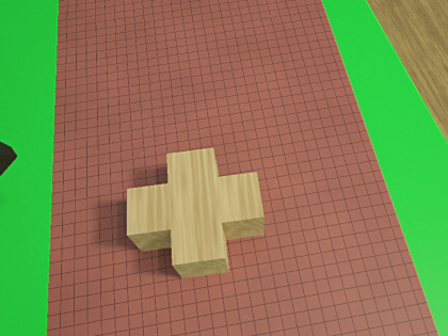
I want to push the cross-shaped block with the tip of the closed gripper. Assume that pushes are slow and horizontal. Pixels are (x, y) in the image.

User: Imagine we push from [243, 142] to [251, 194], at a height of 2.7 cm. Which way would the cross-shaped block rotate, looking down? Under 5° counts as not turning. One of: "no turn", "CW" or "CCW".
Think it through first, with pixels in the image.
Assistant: In the image, it goes mostly down.
The center of mass is at [197, 212]. Projected to the push's height, it's at [195, 206].
The push's line passes right of the center of mass.
Pushing down, right of the center of mass, turns it clockwise.
Answer: CW
